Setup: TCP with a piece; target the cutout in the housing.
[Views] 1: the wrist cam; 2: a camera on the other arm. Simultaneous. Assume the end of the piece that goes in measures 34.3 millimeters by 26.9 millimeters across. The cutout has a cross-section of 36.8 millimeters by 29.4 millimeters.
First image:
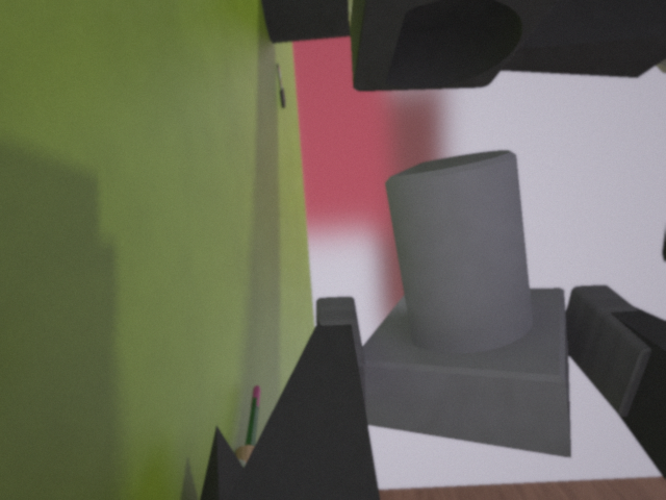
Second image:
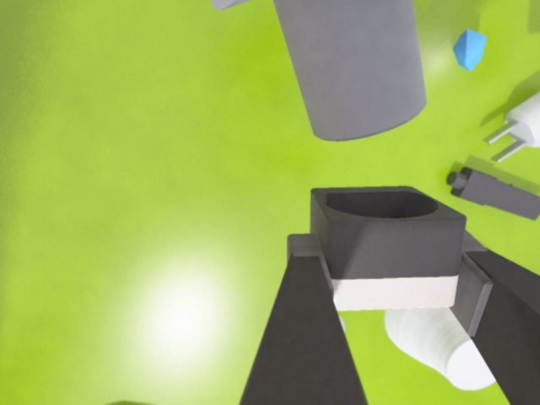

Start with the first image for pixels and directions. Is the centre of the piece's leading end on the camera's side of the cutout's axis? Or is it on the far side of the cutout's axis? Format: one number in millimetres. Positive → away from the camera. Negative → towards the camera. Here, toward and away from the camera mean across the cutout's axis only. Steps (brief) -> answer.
The first image: leading end at [440, 163], cutout at [439, 51]
The second image: leading end at [367, 119], cutout at [377, 200]
Let g be the gap along the axis, d the offset away from the first image's camera, and s the offset to the right in the first image
s ≈ -1.6 mm
In the first image it looks 25.1 mm out along the axis: 0.87 g + 0.5 d = 25.1
In the second image it looks -4.7 mm across the axis (right is positive): -0.8 d + 0.6 s = -4.7
Solving: g = 26.2 mm, d = 4.7 mm
Answer: 4.7

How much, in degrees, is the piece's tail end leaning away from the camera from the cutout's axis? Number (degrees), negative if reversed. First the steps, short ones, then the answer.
If it were straight, the piece would be seen about 74° from end-on
It's seen about 95° from end-on
Its tail end leans 95 - 74 = 21° away from the camera, so its leading end points towards the camera
Answer: 21

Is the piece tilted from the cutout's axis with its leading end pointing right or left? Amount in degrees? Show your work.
Leading end at [440, 163]
50 mm back along its center line: [466, 345]
If it were straight, that would be at [455, 370]
The difference has a component of 12.9 px right
At about 4.1 px/mm, that's 12.9 / 4.1 = 3.1 mm
Its tail end leans asin(3.1 / 50) = 4° that way, so its leading end points left
Answer: left, 4°

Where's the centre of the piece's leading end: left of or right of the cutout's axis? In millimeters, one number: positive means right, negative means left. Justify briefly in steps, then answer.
Leading end at [440, 163], cutout at [439, 51]
Gap along the axis ≈ 26.3 mm
Pushed straight in, it lands at [433, 62]
Its miss has a component of 6.9 px left
Scale that way ≈ 4.23 px/mm
Offset = 6.9 / 4.23 = 1.6 mm
Answer: -1.6

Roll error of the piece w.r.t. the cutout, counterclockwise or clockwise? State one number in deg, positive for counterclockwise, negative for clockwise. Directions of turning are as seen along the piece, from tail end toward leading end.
32
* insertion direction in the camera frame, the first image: [-0.04, -0.99, 0.10]
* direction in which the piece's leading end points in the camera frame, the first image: [-0.20, -0.95, -0.23]
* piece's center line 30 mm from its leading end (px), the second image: [343, 14]
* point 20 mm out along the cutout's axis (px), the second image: [381, 139]
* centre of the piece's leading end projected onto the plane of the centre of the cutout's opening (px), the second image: [362, 200]
